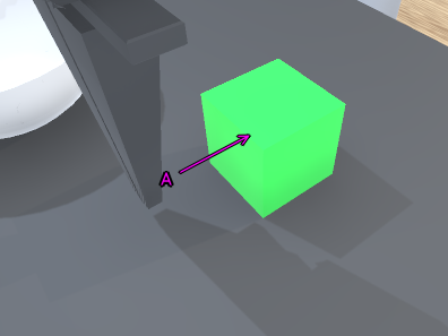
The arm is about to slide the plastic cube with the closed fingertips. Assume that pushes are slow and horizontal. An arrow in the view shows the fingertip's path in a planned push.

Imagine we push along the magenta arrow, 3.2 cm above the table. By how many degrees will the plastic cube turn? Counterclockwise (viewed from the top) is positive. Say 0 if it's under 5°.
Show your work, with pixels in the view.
The push goes from (180, 172) to (248, 136).
In the view, it goes mostly right.
The center of mass is at (271, 136). Projected to the push's height, it's at (271, 123).
The push's line passes through the center of mass.
Pushing right, through the center of mass, slides it with almost no turn.
Answer: 0
